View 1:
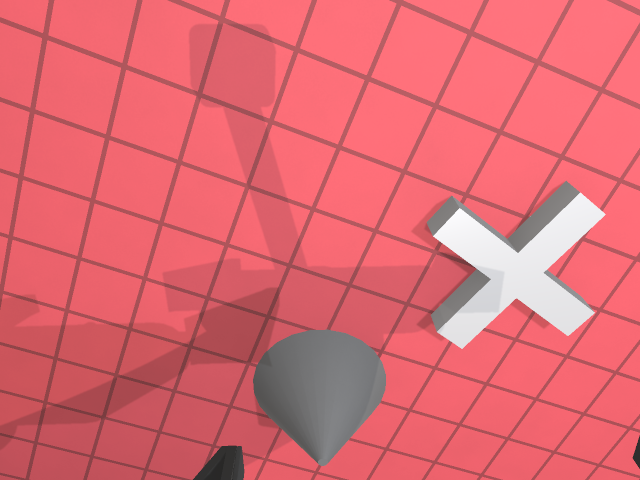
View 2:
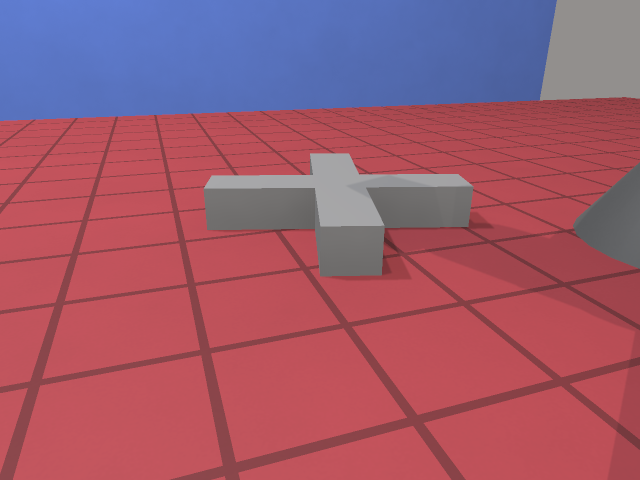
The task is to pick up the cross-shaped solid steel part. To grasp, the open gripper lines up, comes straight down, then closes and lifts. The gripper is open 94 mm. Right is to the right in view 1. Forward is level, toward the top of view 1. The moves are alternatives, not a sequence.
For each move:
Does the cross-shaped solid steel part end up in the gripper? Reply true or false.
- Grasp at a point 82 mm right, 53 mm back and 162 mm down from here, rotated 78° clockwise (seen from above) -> true
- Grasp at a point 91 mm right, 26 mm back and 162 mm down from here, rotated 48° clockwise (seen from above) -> false
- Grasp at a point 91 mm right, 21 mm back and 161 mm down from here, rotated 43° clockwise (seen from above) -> true
